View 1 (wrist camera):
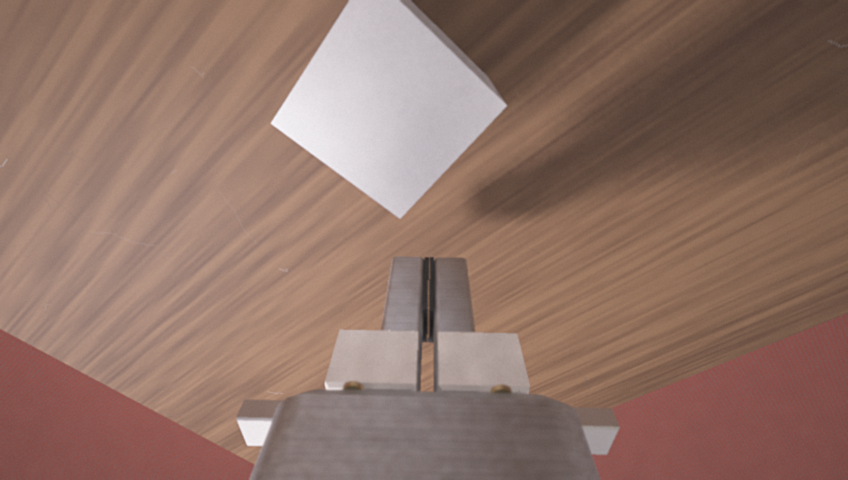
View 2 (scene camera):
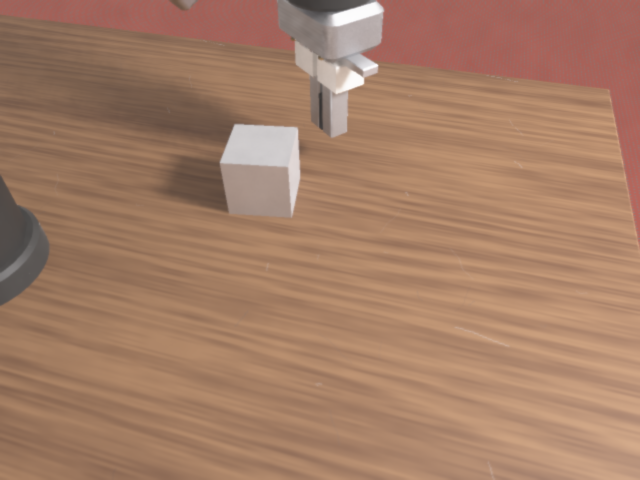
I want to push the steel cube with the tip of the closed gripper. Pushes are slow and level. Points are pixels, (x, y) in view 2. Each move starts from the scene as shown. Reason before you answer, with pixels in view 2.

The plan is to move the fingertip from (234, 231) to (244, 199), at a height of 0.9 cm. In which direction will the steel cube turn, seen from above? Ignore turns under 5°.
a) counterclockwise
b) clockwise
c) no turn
Center of mass: (263, 170)
Looking along the push, its line passes 1.2 cm left of the center of mass.
Pushing on the left turns it clockwise.
Answer: b

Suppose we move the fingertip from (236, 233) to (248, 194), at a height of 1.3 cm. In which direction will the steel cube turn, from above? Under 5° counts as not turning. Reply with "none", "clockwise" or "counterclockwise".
Center of mass: (263, 170)
Looking along the push, its line passes 0.9 cm left of the center of mass.
Pushing on the left turns it clockwise.
Answer: clockwise

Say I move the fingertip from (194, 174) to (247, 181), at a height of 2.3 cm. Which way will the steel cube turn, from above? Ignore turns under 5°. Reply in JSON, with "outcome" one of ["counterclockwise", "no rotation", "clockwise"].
Center of mass: (263, 170)
Looking along the push, its line passes 1.4 cm right of the center of mass.
Pushing on the right turns it counterclockwise.
Answer: {"outcome": "counterclockwise"}

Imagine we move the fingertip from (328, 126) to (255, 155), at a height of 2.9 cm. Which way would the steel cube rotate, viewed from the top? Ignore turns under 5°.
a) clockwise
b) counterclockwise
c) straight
Center of mass: (263, 170)
Looking along the push, its line passes 1.2 cm right of the center of mass.
Pushing on the right turns it counterclockwise.
Answer: b

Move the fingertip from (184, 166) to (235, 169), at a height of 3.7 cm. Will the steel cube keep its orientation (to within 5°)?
Center of mass: (263, 170)
Looking along the push, its line passes 1.7 cm right of the center of mass.
Pushing on the right turns it counterclockwise.
Answer: No.

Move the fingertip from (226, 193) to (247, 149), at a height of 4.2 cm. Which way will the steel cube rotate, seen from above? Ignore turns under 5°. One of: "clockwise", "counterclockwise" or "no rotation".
Center of mass: (263, 170)
Looking along the push, its line passes 0.9 cm left of the center of mass.
Pushing on the left turns it clockwise.
Answer: clockwise

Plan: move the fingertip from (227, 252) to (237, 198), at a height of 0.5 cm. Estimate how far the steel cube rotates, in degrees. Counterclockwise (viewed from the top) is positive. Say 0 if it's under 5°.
Center of mass: (263, 170)
Looking along the push, its line passes 2.0 cm left of the center of mass.
Pushing on the left turns it clockwise.
Answer: -46

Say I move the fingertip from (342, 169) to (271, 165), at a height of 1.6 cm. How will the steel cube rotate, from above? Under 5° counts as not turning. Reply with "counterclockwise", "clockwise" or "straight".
Center of mass: (263, 170)
Looking along the push, its line passes 1.6 cm right of the center of mass.
Pushing on the right turns it counterclockwise.
Answer: counterclockwise
